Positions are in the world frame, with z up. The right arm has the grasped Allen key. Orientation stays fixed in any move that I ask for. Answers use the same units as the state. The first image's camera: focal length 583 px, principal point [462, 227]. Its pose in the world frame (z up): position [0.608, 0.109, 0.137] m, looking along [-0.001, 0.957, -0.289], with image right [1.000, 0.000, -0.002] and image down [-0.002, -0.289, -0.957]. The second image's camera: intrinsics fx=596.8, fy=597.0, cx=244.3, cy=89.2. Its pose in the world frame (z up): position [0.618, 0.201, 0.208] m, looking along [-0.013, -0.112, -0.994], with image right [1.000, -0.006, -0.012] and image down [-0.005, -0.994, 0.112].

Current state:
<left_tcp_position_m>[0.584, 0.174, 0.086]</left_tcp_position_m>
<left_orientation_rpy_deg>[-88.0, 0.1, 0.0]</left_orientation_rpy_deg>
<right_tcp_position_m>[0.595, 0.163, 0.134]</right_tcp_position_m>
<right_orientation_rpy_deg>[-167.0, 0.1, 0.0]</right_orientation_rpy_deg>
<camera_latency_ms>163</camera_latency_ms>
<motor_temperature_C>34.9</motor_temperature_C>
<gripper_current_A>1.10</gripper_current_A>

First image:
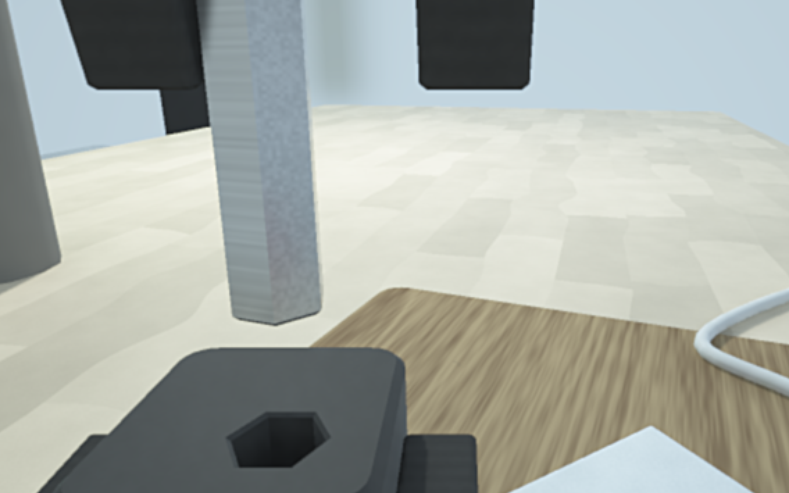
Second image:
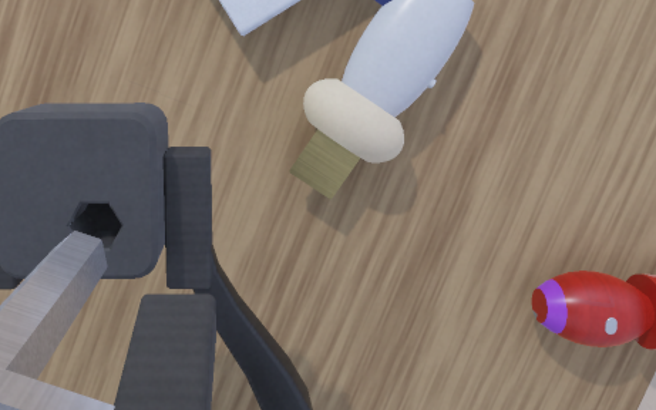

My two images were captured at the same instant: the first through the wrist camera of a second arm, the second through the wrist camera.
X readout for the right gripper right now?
0.595 m
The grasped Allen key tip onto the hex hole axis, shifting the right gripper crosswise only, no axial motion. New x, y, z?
[0.593, 0.163, 0.134]
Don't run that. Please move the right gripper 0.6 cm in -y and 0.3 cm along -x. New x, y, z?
[0.592, 0.157, 0.134]
